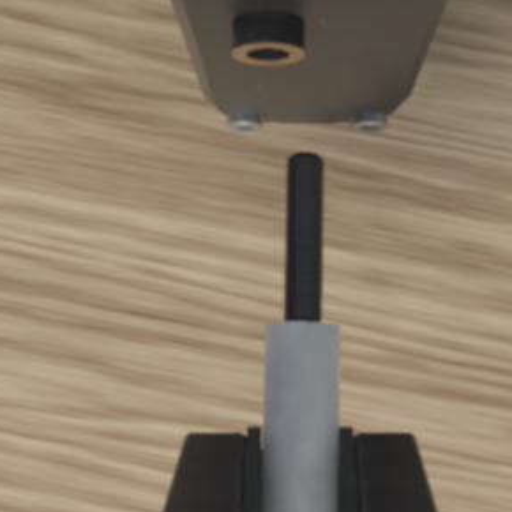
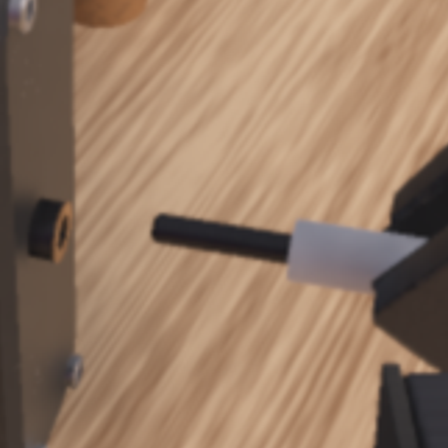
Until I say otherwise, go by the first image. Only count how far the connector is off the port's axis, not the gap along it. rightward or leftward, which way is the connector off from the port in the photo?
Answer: rightward
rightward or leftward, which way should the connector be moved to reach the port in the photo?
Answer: leftward
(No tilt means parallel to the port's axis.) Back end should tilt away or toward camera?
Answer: away
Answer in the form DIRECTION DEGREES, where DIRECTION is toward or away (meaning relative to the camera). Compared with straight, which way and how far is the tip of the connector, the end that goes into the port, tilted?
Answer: away 3
